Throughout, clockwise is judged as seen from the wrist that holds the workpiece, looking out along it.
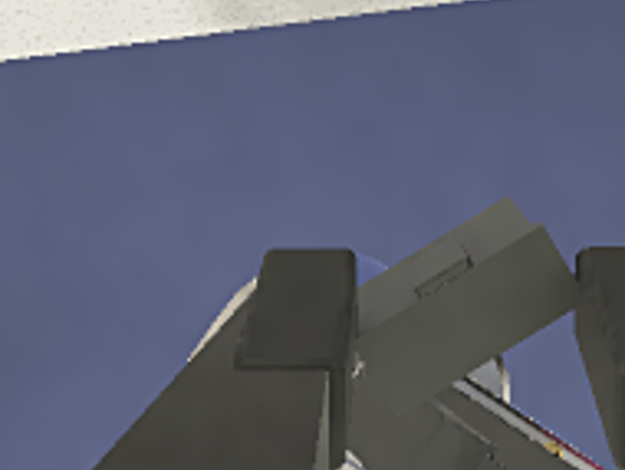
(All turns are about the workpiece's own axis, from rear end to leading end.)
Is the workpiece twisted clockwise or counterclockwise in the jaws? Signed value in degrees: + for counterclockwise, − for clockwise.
31
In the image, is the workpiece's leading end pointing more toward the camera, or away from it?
away
